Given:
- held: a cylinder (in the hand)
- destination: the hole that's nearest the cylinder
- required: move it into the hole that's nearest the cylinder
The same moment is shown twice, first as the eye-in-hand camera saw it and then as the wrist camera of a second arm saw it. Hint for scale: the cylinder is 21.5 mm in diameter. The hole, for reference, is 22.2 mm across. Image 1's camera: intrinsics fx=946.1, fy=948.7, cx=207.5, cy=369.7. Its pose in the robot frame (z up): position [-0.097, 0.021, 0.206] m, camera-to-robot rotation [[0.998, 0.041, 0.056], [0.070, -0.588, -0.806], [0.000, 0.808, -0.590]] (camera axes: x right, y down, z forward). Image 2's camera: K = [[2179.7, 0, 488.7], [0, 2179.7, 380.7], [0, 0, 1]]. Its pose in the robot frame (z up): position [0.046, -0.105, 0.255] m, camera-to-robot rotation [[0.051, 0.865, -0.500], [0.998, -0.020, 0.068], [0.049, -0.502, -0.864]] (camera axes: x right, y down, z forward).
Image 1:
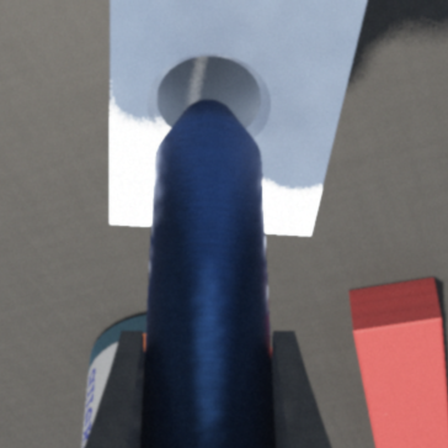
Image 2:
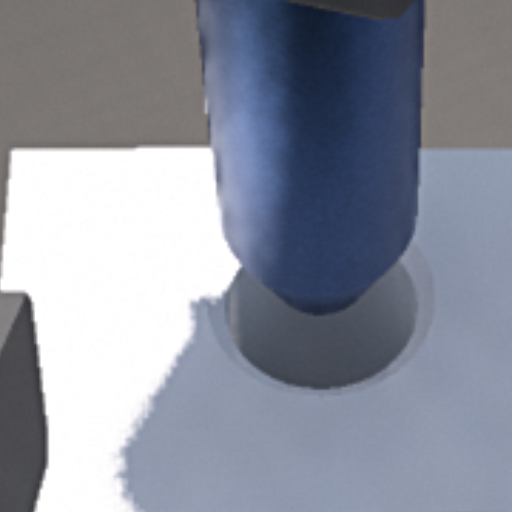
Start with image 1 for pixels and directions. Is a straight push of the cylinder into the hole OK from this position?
Yes. It's lined up and straight, so guide it straight in.
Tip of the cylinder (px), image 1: (208, 120)
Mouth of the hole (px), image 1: (208, 106)
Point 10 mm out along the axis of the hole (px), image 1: (208, 138)
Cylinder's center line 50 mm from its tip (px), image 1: (208, 304)
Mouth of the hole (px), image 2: (321, 296)
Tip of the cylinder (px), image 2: (320, 275)
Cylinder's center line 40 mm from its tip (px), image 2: (312, 50)
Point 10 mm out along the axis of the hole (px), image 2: (319, 248)
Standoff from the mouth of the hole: 4 mm
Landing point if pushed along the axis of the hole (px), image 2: (320, 295)
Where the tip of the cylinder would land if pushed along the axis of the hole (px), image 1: (208, 106)
